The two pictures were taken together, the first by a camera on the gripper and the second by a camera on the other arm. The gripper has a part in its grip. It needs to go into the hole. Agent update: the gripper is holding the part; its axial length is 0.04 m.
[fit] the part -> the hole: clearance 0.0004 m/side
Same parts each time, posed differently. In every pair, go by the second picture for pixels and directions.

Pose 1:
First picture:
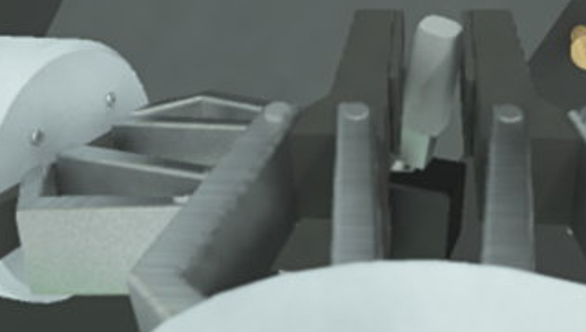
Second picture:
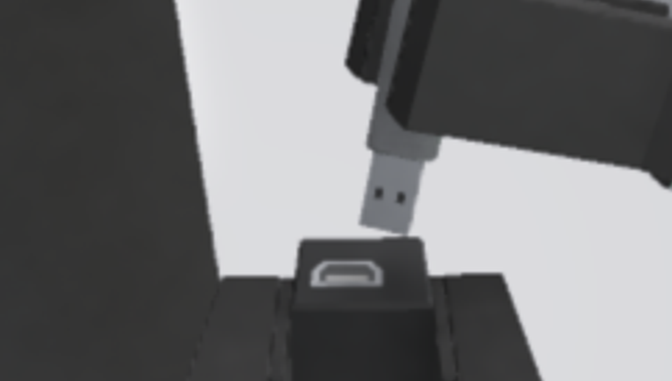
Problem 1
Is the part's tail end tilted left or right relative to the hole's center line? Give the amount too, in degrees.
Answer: 11.8° right

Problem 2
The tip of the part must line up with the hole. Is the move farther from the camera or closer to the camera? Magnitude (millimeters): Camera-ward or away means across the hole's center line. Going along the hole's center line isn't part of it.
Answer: 6 mm closer
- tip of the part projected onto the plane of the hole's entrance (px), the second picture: (385, 258)
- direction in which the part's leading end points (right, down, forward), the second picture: [-0.18, 0.95, 0.26]

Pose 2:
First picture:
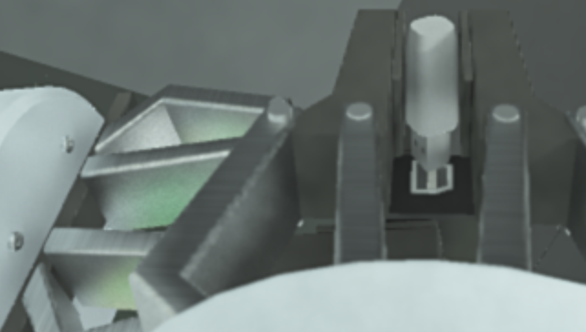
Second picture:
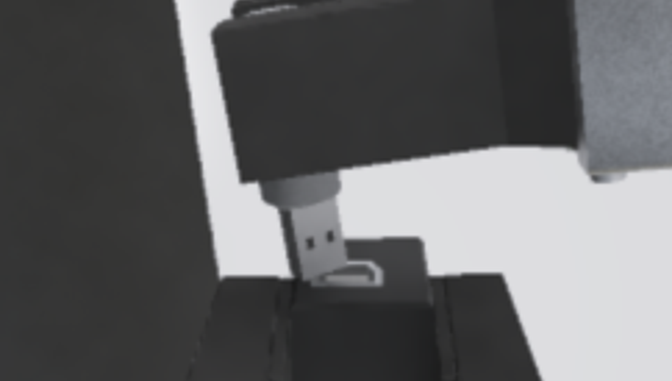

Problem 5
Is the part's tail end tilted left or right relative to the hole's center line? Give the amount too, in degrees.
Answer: 8.2° left

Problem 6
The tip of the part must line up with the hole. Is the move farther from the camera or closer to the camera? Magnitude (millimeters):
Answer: 0 mm
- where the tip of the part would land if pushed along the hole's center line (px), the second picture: (315, 273)
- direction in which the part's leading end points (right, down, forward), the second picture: [0.18, 0.91, 0.37]

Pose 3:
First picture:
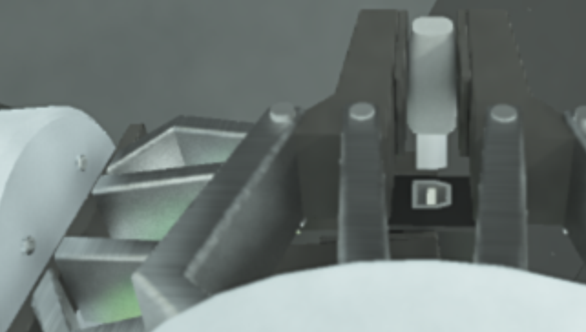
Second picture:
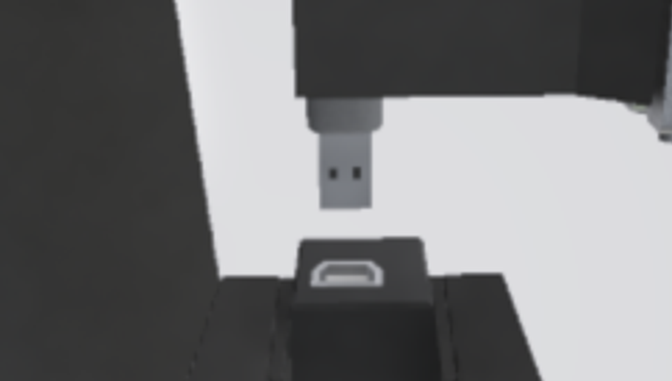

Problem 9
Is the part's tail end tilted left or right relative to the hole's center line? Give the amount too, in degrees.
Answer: 0.0°

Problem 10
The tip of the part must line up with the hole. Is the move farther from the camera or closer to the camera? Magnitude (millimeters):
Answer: 0 mm
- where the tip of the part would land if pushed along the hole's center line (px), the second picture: (346, 273)
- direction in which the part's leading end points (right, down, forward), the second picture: [0.04, 0.92, 0.40]

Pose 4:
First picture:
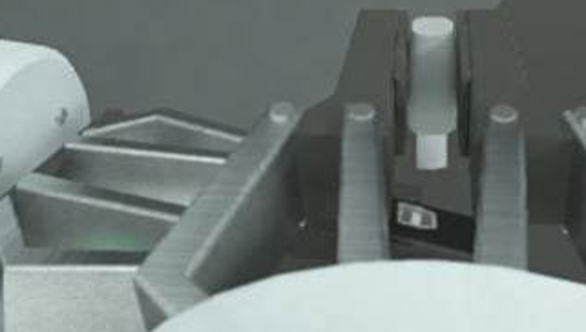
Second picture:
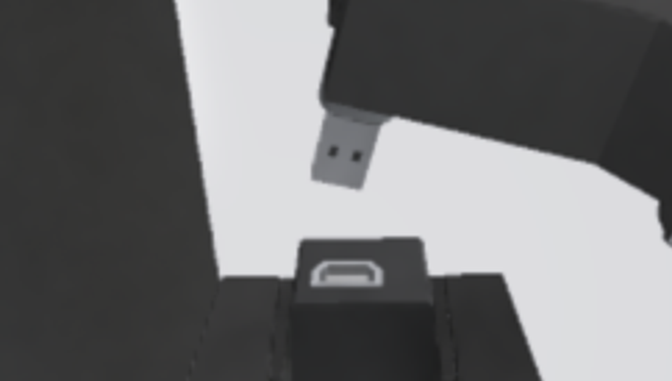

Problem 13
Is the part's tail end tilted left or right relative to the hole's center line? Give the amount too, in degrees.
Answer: 14.4° right

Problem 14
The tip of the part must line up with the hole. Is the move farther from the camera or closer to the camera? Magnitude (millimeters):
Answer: 0 mm
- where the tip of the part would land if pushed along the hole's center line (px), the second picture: (337, 273)
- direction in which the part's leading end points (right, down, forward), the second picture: [-0.20, 0.77, 0.60]

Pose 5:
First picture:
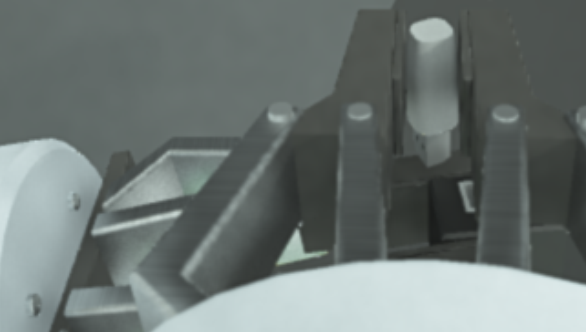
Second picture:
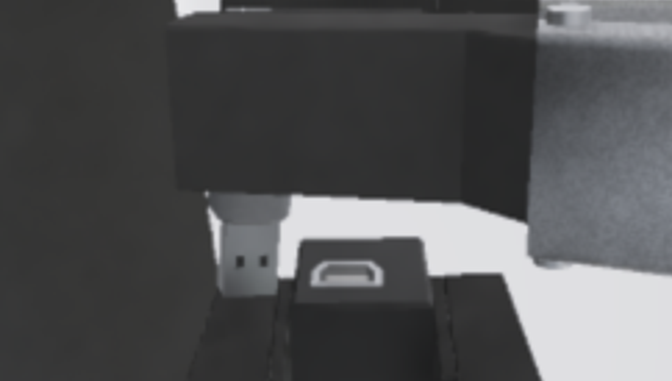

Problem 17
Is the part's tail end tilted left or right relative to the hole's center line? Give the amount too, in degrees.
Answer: 5.3° right

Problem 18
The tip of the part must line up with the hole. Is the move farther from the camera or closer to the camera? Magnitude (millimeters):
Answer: 9 mm farther
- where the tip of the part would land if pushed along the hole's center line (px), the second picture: (245, 299)
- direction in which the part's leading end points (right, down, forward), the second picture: [-0.06, 0.90, 0.43]

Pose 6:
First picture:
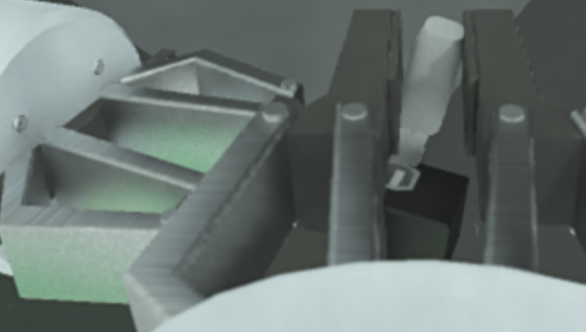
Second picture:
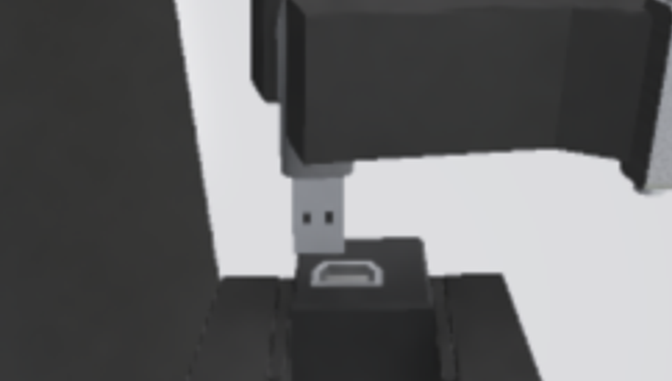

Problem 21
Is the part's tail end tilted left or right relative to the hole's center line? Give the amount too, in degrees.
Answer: 0.4° right

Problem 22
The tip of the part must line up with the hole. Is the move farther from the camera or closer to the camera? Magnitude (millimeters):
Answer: 1 mm closer
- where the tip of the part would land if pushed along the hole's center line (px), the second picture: (318, 271)
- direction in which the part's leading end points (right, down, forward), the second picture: [0.02, 0.96, 0.27]
